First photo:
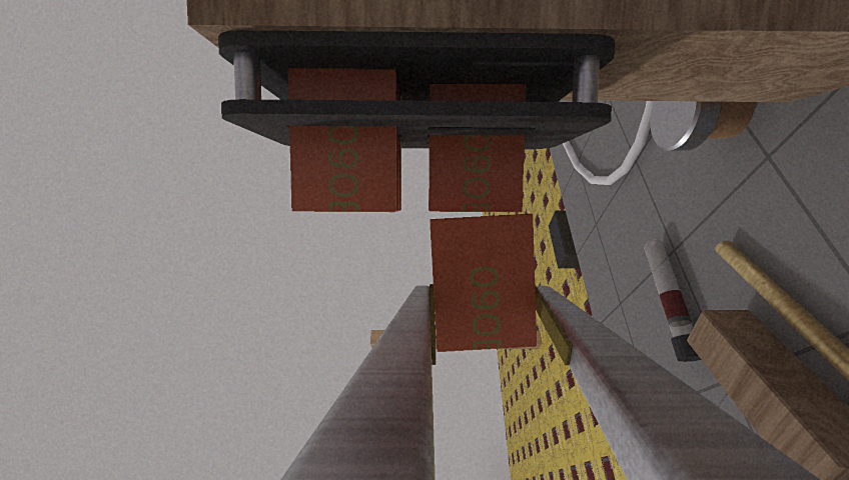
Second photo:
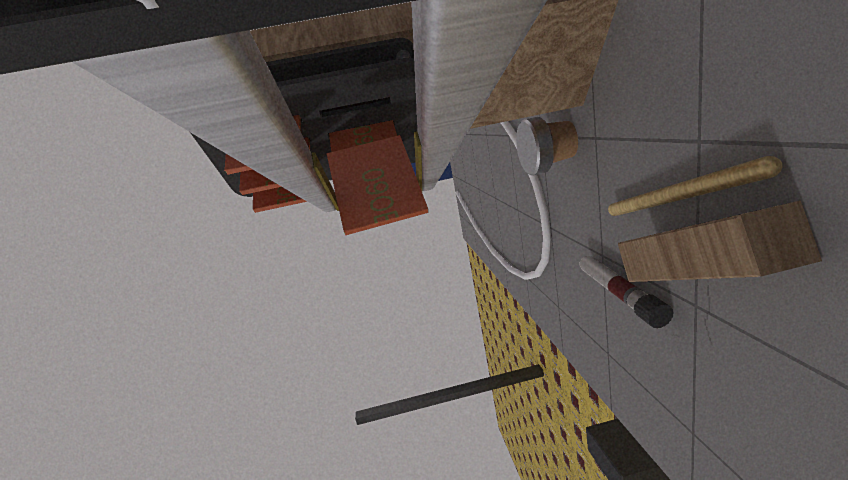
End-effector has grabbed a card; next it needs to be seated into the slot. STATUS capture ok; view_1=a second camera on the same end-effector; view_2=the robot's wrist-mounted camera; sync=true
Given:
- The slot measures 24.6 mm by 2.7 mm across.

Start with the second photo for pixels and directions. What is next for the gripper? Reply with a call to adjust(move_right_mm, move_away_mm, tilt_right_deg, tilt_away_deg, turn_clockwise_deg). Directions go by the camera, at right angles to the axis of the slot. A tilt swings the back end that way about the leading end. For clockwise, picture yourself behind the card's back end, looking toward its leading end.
adjust(0.0, -0.1, -4, 0, 0)
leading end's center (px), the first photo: (480, 216)
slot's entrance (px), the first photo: (482, 128)
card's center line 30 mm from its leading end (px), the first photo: (485, 340)
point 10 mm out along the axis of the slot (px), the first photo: (481, 172)
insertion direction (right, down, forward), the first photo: [0.01, -1.00, -0.10]
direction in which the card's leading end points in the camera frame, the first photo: [-0.06, -0.99, -0.09]
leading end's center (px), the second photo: (364, 146)
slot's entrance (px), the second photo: (356, 107)
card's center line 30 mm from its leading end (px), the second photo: (385, 216)
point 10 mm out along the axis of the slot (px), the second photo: (359, 126)
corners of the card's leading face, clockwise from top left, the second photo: (326, 153), (399, 134), (400, 139), (328, 157)
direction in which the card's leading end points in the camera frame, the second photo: [-0.29, -0.79, 0.54]
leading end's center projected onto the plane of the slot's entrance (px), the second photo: (356, 107)
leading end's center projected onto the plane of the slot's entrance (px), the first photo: (482, 128)
